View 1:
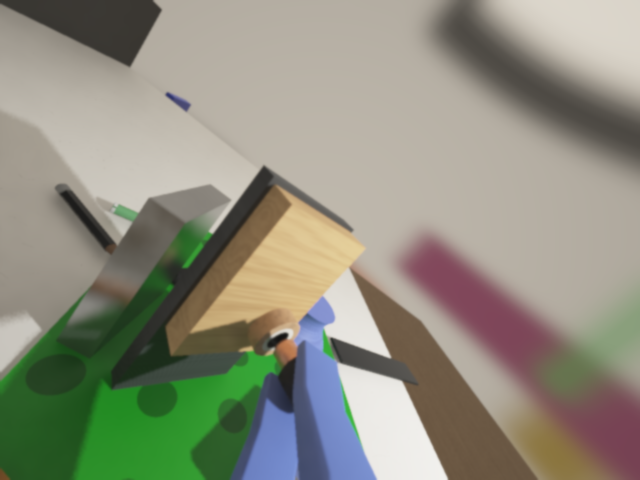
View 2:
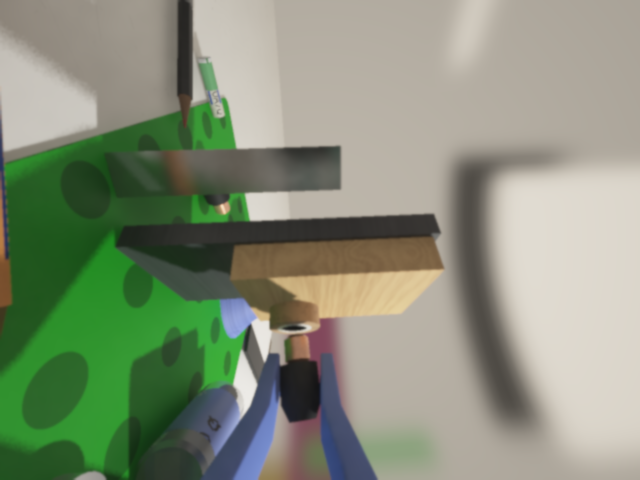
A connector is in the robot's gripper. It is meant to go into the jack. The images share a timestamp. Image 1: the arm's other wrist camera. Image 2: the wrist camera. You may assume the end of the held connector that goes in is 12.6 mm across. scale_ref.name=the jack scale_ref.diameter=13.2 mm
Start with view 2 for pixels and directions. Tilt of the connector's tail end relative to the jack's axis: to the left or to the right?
right

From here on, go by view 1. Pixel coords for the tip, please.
[282, 345]

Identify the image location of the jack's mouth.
[278, 340]

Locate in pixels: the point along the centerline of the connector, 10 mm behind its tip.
[291, 360]

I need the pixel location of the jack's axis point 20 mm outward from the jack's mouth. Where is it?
[294, 374]

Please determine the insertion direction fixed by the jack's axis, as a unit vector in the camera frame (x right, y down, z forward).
[-0.52, -0.61, 0.60]

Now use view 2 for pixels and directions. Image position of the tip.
[295, 335]

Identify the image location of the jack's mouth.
[294, 328]

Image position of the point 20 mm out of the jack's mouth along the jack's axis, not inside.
[294, 370]

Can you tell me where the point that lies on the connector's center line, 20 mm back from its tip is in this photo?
[299, 378]

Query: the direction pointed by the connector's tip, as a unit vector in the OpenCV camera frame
[-0.14, -0.83, 0.53]

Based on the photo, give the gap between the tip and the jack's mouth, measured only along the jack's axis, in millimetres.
3.6

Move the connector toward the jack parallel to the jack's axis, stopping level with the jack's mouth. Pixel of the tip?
[295, 328]

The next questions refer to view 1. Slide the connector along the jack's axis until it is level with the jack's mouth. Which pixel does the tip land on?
[279, 339]
